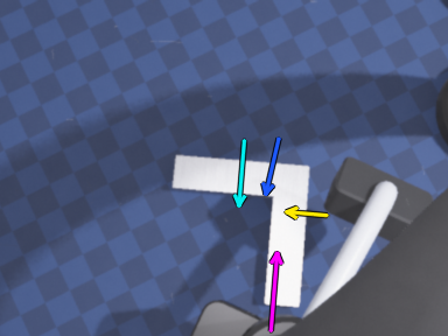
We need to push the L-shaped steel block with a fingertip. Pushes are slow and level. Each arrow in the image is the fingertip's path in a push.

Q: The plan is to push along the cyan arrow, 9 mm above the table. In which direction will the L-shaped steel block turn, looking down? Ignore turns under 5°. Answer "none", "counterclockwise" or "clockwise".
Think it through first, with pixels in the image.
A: The push goes from [244, 140] to [239, 205].
In the image, it goes mostly down.
The center of mass is at [260, 210].
The push's line passes left of the center of mass.
Pushing down, left of the center of mass, turns it counterclockwise.
Answer: counterclockwise
